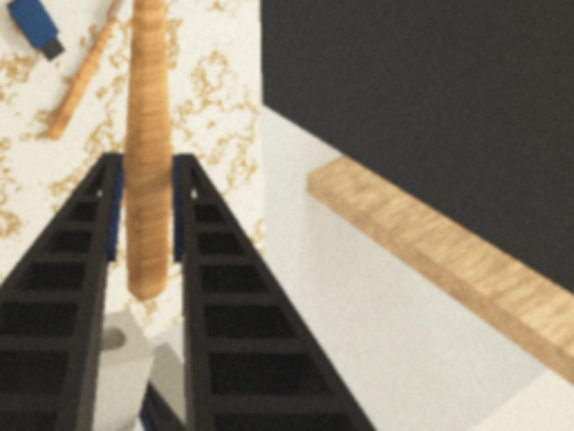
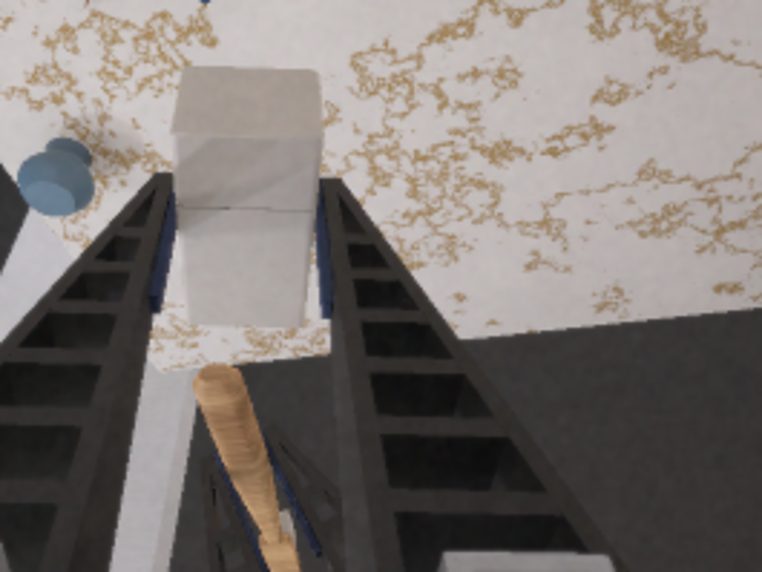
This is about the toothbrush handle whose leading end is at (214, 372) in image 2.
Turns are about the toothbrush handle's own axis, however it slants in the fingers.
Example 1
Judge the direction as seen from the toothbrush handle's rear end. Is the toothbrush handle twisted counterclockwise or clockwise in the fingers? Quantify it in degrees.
23.9 degrees counterclockwise
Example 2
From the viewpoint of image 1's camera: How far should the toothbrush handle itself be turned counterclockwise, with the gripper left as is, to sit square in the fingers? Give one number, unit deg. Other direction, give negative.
-23.9
